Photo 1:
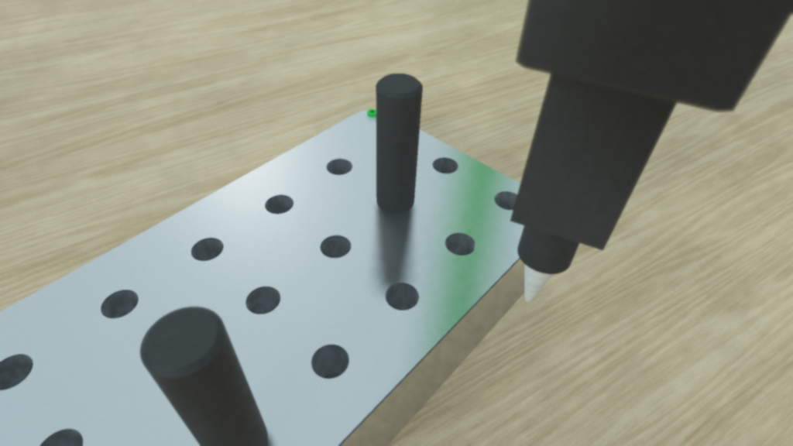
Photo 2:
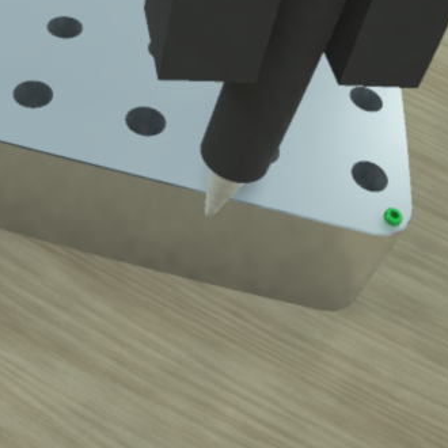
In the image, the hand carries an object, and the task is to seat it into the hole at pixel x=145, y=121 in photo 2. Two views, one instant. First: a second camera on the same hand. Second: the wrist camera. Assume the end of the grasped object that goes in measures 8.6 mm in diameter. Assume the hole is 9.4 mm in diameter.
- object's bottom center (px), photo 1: (527, 299)
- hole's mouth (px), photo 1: (402, 296)
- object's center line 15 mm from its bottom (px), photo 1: (542, 258)
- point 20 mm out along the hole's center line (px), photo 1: (405, 248)
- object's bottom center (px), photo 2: (209, 213)
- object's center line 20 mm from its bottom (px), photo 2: (241, 141)
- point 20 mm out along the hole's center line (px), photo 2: (158, 53)
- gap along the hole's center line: 7.6 mm
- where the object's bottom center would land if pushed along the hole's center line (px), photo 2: (201, 236)
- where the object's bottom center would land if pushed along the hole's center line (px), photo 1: (521, 315)

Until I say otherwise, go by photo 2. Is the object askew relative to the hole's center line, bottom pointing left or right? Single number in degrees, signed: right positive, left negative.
-4

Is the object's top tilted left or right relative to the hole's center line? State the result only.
right

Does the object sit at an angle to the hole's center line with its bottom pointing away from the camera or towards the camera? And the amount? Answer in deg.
2° towards

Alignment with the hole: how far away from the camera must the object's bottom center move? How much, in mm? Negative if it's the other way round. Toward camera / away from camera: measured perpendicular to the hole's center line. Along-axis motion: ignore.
27.5

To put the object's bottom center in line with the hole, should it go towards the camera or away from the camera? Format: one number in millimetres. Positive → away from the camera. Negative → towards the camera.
27.5
